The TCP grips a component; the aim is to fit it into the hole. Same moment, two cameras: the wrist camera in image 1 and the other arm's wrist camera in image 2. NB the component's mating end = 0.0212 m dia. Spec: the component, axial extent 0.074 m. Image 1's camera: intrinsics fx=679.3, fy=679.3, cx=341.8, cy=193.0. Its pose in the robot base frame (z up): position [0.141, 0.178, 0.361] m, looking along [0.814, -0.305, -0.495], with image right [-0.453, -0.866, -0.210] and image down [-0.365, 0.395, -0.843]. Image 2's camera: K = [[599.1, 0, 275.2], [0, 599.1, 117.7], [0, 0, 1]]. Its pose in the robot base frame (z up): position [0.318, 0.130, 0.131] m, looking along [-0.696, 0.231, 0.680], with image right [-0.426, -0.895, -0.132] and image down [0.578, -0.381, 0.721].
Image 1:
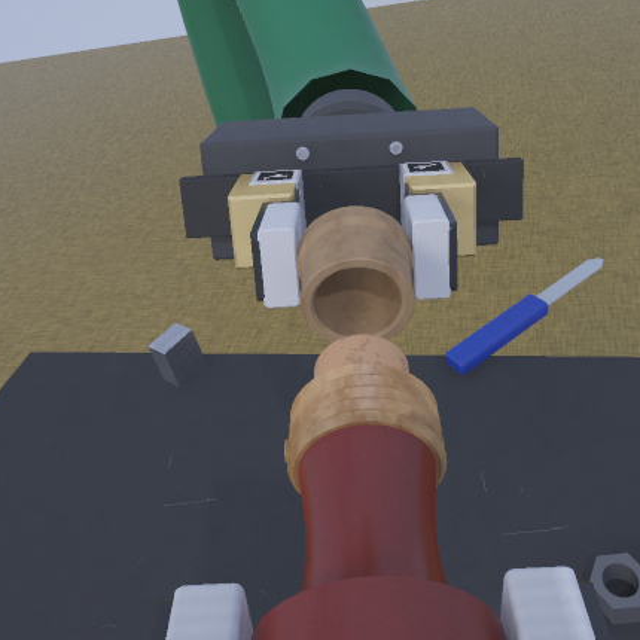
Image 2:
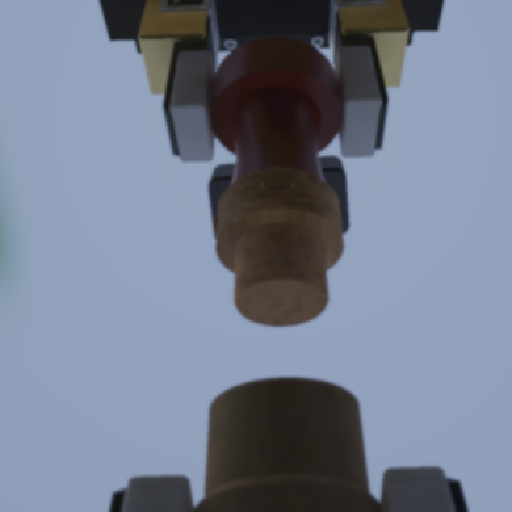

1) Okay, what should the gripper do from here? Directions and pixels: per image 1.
It's lined up and straight, so push it straight in.
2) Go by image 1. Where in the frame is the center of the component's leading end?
[361, 368]
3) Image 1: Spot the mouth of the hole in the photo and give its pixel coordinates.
[357, 305]
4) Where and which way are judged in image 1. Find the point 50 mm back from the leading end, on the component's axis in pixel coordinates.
[374, 591]
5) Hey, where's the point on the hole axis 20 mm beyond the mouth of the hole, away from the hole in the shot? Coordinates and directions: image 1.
[361, 361]
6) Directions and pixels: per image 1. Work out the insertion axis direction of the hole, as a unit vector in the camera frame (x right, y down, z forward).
[-0.02, -0.50, 0.87]
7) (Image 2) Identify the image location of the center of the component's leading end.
[281, 304]
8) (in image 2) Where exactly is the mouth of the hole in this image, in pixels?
[284, 408]
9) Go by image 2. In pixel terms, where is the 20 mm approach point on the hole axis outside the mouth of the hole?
[281, 313]
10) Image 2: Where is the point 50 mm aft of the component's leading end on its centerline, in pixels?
[276, 142]
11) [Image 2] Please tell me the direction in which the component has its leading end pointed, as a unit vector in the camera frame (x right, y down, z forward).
[0.02, 0.68, -0.73]
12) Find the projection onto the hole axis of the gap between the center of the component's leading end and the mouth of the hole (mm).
22.1 mm
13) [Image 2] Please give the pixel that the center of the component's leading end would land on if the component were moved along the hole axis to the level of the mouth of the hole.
[284, 408]
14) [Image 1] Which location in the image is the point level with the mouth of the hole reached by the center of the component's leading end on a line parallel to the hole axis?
[357, 305]
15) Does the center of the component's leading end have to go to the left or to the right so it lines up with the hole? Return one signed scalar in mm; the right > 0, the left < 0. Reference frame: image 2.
0.0
